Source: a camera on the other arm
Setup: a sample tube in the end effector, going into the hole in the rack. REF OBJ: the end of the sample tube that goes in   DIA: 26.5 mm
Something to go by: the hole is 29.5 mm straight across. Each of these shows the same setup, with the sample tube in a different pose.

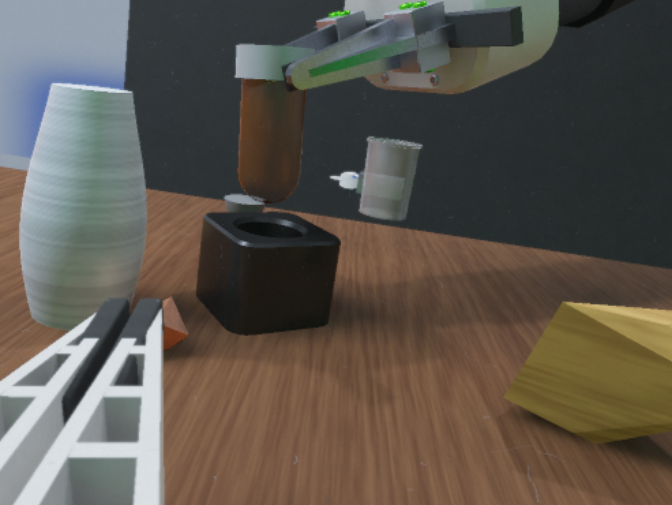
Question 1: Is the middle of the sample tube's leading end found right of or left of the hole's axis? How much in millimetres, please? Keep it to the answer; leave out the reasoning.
left, 2.6 mm

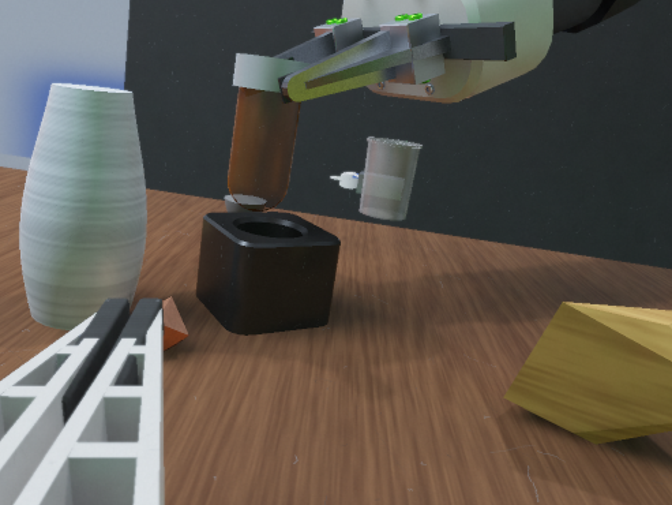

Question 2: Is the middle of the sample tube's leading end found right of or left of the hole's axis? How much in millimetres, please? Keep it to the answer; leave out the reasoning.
left, 7.8 mm
